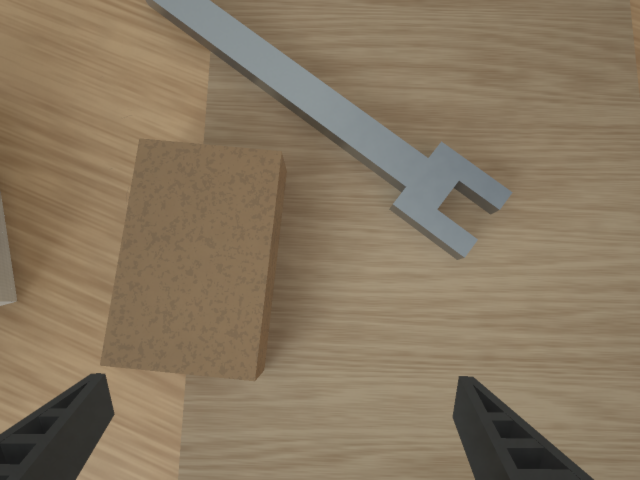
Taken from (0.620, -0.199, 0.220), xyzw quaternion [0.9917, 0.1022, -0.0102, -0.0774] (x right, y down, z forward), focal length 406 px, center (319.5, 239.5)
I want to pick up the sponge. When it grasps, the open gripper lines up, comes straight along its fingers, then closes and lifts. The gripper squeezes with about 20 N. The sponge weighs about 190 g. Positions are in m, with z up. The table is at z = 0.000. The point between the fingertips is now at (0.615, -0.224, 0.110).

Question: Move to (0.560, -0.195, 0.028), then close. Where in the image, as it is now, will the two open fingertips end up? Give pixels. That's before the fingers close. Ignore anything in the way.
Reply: (104, 268) and (292, 269)

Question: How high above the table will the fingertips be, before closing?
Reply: 0.028 m

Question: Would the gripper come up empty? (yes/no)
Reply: no

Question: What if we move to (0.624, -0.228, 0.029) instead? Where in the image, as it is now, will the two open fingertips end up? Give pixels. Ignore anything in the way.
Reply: (218, 367) and (414, 369)

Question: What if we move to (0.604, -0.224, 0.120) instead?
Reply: (42, 393) and (421, 396)

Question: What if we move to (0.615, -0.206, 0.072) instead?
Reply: (179, 318) and (428, 319)

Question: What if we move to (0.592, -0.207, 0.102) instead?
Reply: (63, 308) and (373, 310)

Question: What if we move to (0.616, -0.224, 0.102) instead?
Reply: (127, 388) and (447, 390)

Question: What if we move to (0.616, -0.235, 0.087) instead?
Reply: (139, 415) and (427, 417)

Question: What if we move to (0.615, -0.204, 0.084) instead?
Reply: (168, 313) and (438, 315)
